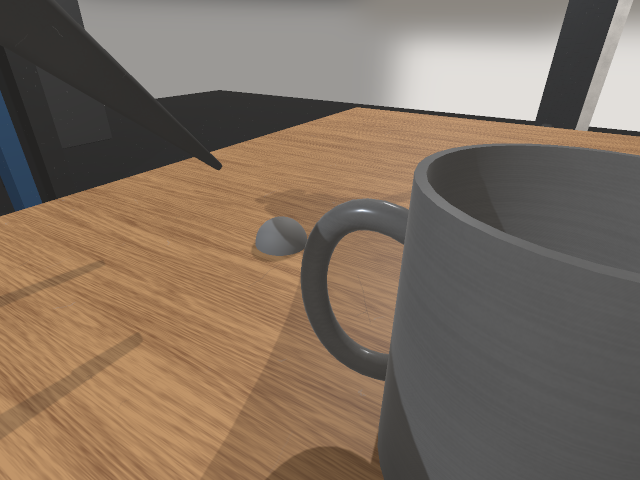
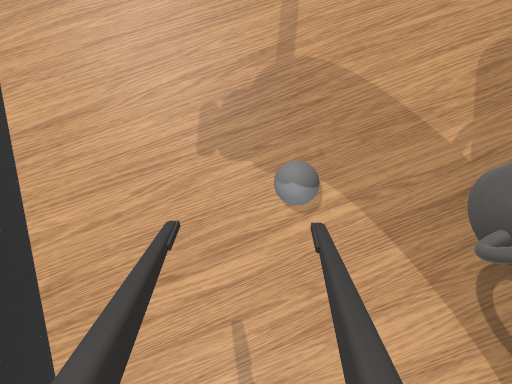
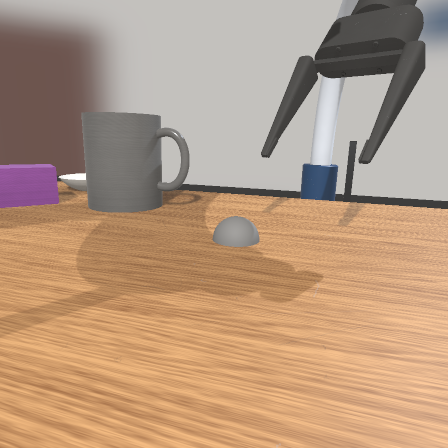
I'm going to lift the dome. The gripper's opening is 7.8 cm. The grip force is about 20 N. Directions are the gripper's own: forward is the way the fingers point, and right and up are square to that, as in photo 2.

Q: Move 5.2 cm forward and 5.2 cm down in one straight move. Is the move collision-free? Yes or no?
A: No
